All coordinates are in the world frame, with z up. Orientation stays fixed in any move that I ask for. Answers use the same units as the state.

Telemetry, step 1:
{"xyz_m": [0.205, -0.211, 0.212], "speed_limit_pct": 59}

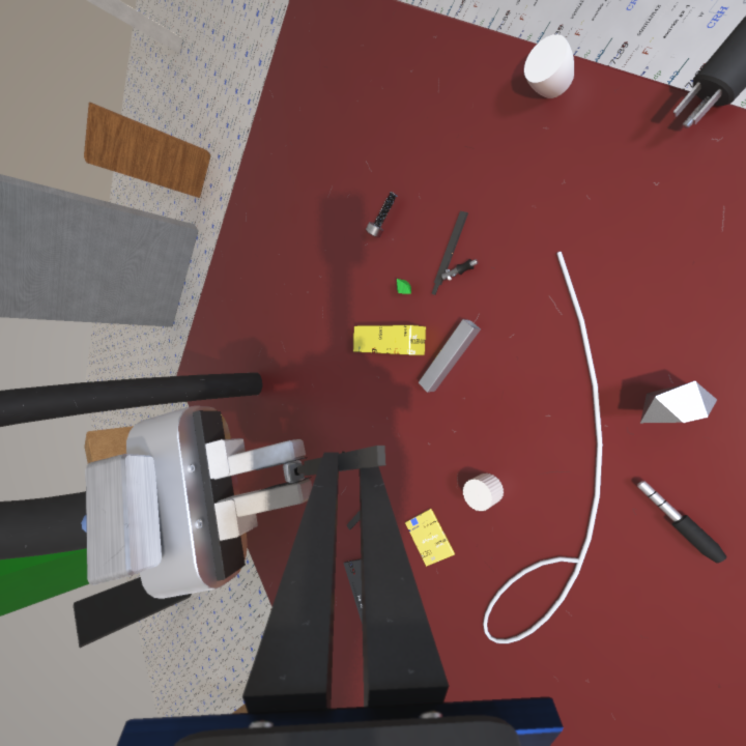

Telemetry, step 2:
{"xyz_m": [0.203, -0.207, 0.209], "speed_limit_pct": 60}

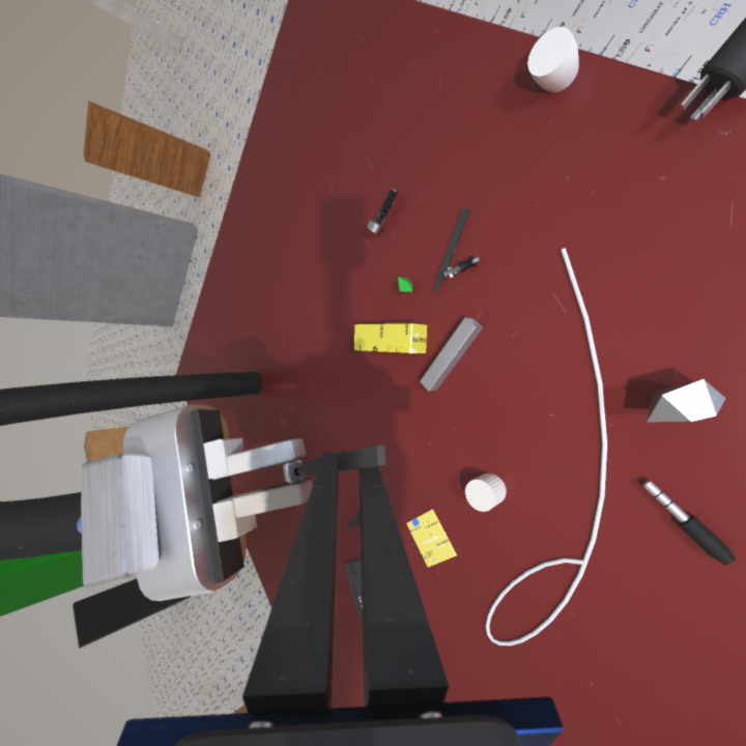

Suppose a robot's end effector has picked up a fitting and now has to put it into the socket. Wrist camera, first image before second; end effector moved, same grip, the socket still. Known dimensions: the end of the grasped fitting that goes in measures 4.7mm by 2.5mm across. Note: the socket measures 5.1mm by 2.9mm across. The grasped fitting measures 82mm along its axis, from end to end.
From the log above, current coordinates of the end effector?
[0.203, -0.207, 0.209]
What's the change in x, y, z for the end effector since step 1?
[-0.002, 0.004, -0.003]
